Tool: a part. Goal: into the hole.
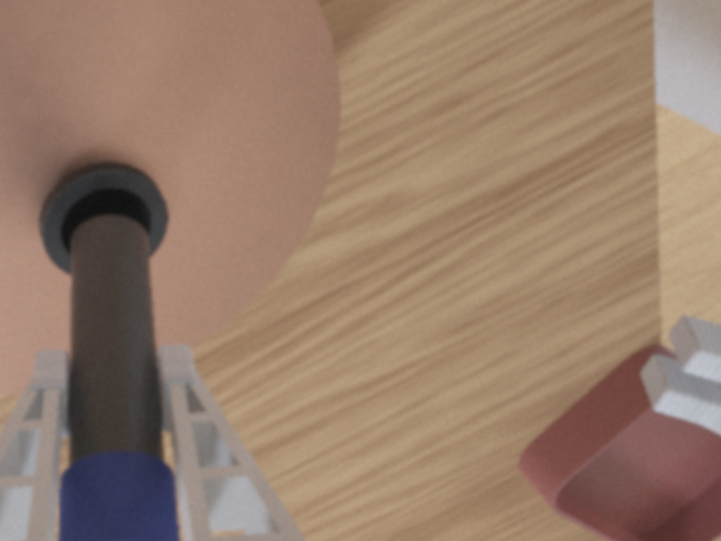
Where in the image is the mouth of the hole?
x=106, y=228

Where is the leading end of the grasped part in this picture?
x=109, y=236

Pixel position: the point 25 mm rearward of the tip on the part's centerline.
x=112, y=314

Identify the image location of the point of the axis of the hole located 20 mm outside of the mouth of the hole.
x=125, y=271

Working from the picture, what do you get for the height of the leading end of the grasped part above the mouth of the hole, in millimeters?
5

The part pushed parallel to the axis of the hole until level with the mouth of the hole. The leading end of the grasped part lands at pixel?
x=105, y=227

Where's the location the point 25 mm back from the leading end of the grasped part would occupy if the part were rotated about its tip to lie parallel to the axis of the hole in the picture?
x=134, y=294

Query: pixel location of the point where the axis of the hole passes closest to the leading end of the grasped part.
x=110, y=238

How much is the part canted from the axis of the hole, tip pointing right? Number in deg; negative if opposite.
+15.5

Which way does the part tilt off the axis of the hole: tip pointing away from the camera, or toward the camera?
Toward

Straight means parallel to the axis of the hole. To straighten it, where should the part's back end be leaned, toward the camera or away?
It should be leaned toward the camera.

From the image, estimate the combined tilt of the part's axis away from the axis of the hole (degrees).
18.0
